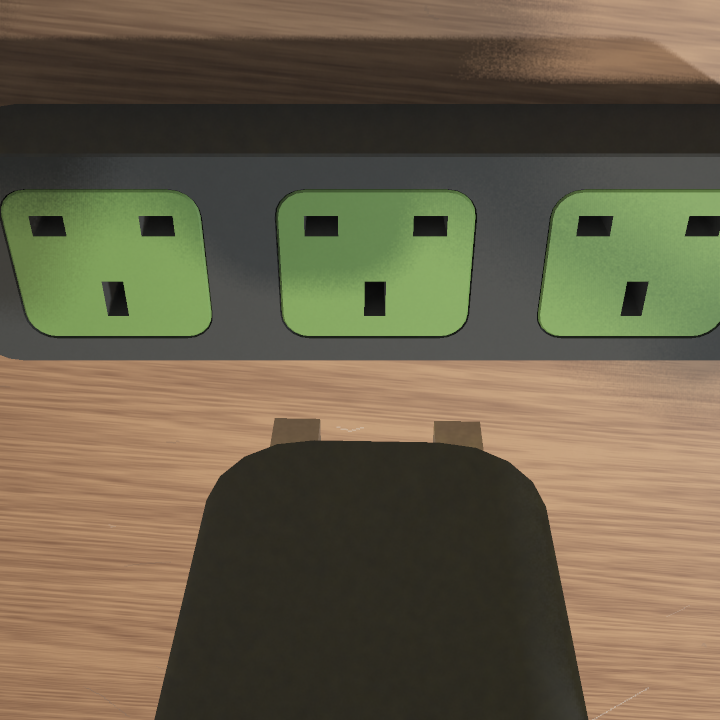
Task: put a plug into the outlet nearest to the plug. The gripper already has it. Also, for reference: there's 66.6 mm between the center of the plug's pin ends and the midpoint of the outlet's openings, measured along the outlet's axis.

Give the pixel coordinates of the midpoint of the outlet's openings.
(375, 267)

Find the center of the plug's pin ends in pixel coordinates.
(376, 479)

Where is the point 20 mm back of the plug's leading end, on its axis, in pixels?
(374, 586)

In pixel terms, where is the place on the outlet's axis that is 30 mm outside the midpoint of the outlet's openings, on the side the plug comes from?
(377, 349)

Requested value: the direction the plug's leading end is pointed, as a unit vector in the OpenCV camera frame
[0.03, -0.58, 0.82]

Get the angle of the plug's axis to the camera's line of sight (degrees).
43°

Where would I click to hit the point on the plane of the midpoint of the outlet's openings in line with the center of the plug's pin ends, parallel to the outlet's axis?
(371, 257)

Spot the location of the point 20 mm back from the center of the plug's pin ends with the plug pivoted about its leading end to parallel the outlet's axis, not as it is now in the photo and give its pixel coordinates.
(378, 586)

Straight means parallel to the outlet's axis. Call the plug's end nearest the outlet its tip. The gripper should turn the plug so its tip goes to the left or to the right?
So the tip goes to the left.

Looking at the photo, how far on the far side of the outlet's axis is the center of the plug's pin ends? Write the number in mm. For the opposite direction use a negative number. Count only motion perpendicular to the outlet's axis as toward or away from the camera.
-2

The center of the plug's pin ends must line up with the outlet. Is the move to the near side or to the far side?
Far side

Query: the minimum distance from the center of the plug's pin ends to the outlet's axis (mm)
2 mm
